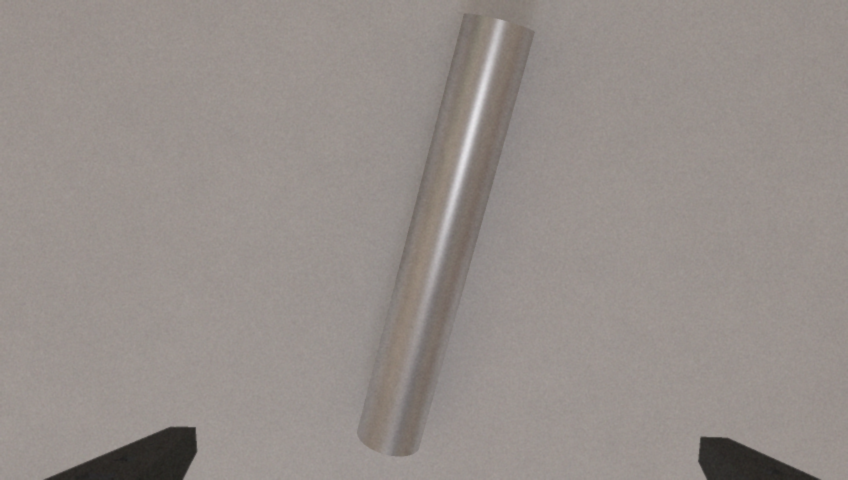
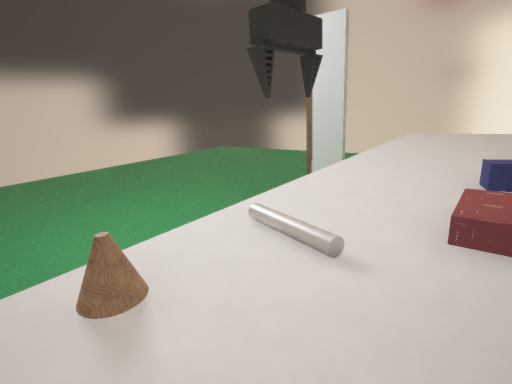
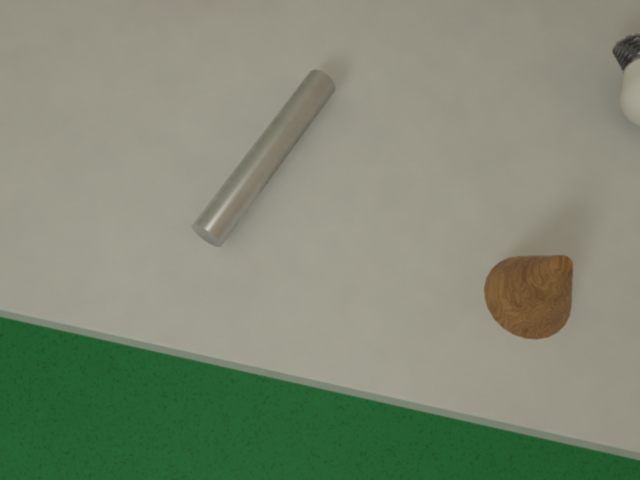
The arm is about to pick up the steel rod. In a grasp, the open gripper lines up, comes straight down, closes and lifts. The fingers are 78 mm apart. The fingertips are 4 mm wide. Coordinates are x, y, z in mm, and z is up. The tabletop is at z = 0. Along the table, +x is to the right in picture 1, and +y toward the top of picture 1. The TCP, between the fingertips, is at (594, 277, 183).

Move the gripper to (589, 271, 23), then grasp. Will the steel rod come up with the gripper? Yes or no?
No

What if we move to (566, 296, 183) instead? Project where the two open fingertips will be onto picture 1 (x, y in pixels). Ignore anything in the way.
(6, 321) and (519, 329)

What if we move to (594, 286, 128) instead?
(276, 287) and (619, 291)

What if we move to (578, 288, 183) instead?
(92, 373) and (600, 381)

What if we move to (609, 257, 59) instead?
(374, 314) and (611, 317)
